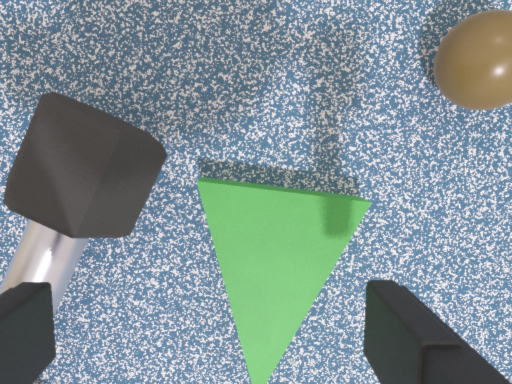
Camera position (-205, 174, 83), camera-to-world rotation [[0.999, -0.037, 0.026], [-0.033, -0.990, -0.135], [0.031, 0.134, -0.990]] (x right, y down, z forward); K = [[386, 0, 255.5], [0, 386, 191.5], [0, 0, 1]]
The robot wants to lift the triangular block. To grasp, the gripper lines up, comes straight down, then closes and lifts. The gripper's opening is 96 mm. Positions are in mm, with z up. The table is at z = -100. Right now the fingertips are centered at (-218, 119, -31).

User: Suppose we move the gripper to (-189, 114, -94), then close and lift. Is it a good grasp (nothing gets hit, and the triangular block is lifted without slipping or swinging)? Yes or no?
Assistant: Yes

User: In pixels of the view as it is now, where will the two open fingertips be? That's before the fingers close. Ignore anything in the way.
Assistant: (181, 267) and (383, 266)

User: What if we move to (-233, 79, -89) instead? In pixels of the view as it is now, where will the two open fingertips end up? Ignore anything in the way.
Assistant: (90, 344) and (294, 342)

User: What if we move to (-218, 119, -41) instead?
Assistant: (68, 307) and (355, 305)
